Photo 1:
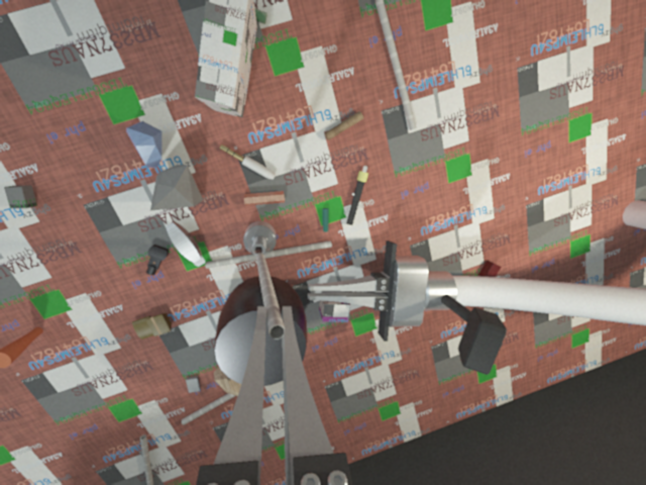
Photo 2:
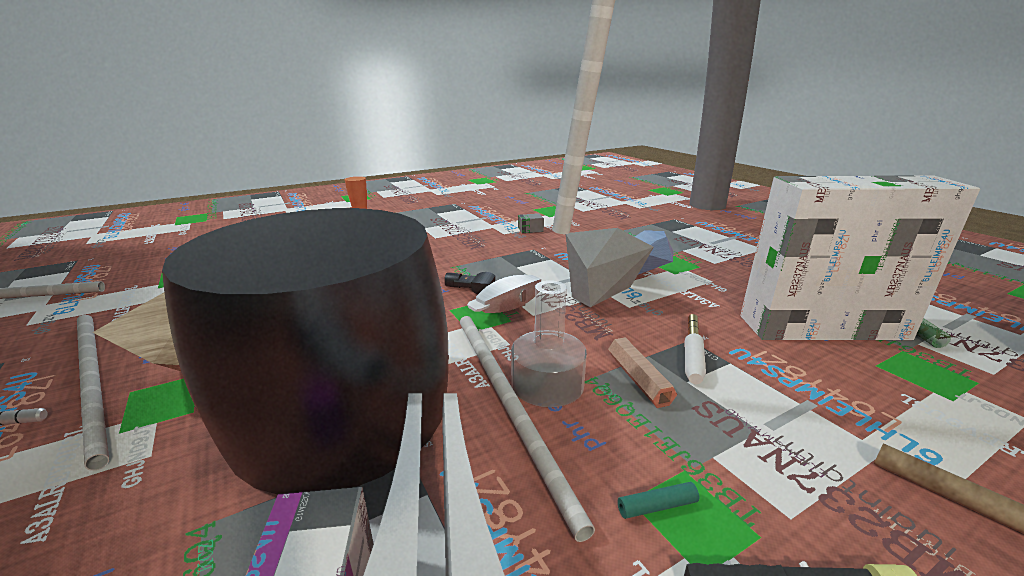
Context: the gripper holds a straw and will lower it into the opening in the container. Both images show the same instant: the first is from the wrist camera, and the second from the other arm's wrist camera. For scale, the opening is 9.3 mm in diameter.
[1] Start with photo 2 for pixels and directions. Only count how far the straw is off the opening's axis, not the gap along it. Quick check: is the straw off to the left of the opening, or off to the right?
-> It's off to the right.

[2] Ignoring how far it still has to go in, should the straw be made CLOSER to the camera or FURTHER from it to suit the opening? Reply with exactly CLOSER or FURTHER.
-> FURTHER

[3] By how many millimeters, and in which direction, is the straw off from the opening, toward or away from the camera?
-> 2 mm toward the camera

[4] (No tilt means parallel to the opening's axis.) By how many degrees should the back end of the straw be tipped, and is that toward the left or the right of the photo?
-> 8°, toward the left.

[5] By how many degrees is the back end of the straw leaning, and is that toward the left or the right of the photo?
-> 8°, toward the right.

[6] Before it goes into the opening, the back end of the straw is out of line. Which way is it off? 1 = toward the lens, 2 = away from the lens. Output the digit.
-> 1

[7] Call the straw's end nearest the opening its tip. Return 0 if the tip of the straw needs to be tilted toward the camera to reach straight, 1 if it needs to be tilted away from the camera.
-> 0
